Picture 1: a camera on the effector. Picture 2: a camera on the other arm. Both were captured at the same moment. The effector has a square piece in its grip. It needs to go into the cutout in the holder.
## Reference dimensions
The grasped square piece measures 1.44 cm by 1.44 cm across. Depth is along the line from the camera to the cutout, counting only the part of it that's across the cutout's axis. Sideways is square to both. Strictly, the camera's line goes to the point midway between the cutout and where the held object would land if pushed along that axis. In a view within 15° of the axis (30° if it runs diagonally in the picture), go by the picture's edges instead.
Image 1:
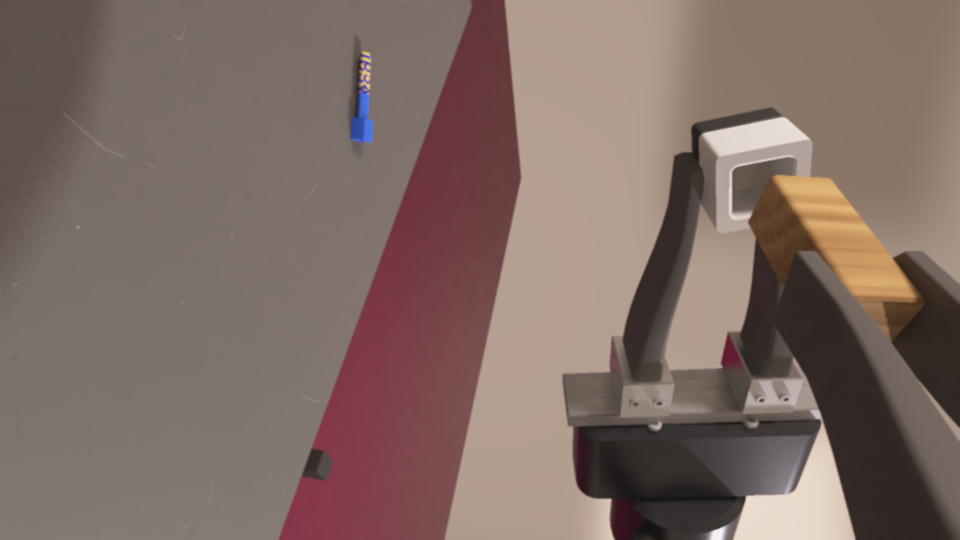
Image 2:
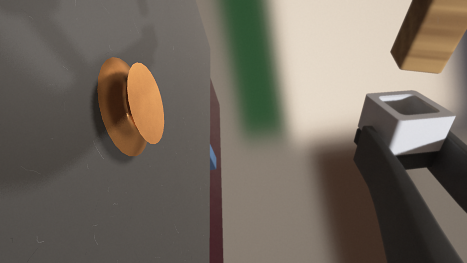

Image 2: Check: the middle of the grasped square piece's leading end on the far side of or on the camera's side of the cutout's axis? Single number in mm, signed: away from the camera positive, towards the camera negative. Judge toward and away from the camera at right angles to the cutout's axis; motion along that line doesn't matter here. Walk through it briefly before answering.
Image 2: tip at [413, 62], cutout at [408, 103]
Image 1: tip at [787, 201], cutout at [762, 188]
Let g be the gap along the axis, d the offset away from image 2's camera, and s the offset to the right in image 2
s ≈ -2.7 mm
In image 2 it looks 14.9 mm out along the axis: 0.92 g + 0.39 d = 14.9
In image 1 it looks 2.4 mm across the axis (right is positive): 0.96 d + 0.27 s = 2.4
Solving: g = 14.8 mm, d = 3.3 mm
Final answer: +3.3
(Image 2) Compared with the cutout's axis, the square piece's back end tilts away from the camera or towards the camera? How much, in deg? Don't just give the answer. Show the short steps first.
If it were straight, the square piece would be seen about 74° from end-on
It's seen about 67° from end-on
Its back end leans 74 - 67 = 7° towards the camera, so its tip points away from the camera
Final answer: 7° towards
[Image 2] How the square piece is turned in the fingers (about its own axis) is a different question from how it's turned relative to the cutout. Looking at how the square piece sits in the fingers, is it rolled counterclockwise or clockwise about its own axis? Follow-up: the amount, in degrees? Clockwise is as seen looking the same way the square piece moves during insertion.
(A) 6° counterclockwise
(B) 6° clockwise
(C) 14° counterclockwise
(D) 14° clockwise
B
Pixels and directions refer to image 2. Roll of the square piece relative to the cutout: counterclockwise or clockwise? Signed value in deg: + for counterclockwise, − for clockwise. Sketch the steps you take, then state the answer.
Across its tip, its midline runs from [394, 60] to [432, 64]
Matched to the cutout, that would run from [397, 63] to [429, 61]
So it's rolled about 18° clockwise
Final answer: -18
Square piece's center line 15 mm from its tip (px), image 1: [815, 244]
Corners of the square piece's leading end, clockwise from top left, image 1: [772, 175], [829, 179], [801, 225], [748, 222]
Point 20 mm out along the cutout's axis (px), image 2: [426, 52]
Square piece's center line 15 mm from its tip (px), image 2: [434, 22]
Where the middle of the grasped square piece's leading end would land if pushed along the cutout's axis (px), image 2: [401, 99]
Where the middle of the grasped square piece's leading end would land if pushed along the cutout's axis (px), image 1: [763, 173]
